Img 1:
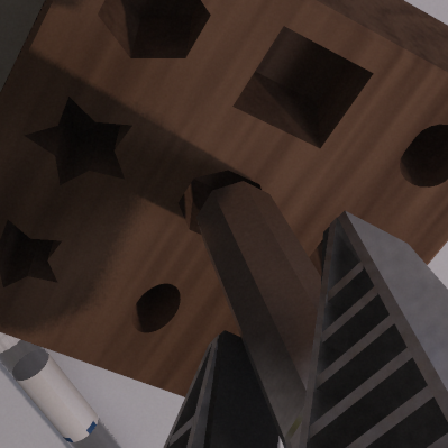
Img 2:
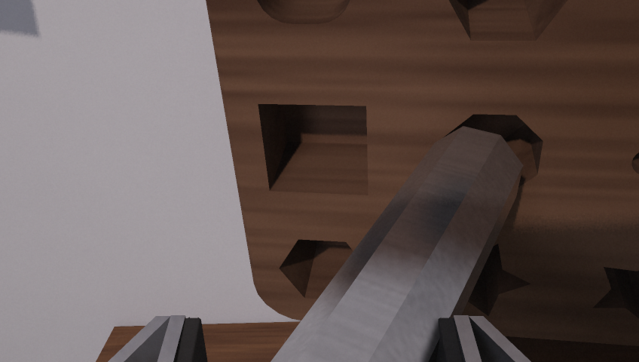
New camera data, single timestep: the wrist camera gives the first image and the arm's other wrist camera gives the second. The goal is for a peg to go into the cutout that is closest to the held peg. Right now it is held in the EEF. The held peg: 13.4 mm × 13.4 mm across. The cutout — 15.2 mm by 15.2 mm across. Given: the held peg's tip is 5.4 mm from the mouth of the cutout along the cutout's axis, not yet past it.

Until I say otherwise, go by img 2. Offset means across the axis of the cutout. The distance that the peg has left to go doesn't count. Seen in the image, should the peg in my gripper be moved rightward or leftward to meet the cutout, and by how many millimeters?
Rightward, 2.3 mm
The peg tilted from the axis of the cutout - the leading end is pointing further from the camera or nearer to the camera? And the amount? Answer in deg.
7° further
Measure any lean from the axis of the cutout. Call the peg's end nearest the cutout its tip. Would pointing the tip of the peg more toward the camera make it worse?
No
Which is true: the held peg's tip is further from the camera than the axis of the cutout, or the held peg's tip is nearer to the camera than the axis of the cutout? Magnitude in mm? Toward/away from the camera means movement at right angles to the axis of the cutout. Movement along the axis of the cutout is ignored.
1.8 mm nearer
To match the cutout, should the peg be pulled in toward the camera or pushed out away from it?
Pushed out
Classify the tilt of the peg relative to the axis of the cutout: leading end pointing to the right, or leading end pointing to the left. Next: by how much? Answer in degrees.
18° right
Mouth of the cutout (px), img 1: (224, 207)
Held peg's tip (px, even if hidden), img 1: (236, 218)
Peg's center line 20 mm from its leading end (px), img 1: (260, 266)
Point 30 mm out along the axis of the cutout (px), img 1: (216, 322)
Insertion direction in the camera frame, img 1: [-0.08, -0.57, 0.82]
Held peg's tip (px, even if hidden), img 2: (475, 168)
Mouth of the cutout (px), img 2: (490, 156)
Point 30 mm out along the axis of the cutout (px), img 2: (505, 294)
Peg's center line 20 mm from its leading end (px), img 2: (431, 241)
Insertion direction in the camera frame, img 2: [0.15, -0.58, 0.80]
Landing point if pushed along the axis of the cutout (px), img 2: (474, 148)
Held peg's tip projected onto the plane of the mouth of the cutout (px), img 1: (237, 200)
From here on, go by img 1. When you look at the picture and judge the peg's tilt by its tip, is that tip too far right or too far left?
The tip is too far left.
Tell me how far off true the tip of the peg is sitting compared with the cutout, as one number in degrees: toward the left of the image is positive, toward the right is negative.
12°
